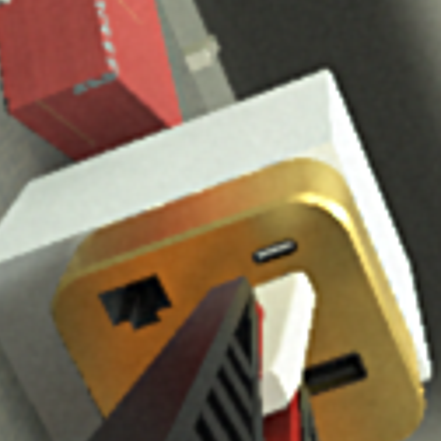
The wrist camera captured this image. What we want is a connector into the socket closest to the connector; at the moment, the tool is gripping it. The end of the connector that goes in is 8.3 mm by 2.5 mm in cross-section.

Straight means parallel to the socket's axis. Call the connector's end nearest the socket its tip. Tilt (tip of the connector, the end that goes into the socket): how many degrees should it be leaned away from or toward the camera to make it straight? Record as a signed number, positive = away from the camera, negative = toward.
-10.5°
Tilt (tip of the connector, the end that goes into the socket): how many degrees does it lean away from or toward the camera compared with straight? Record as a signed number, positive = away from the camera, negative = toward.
10.5°
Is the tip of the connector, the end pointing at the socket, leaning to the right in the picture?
Yes
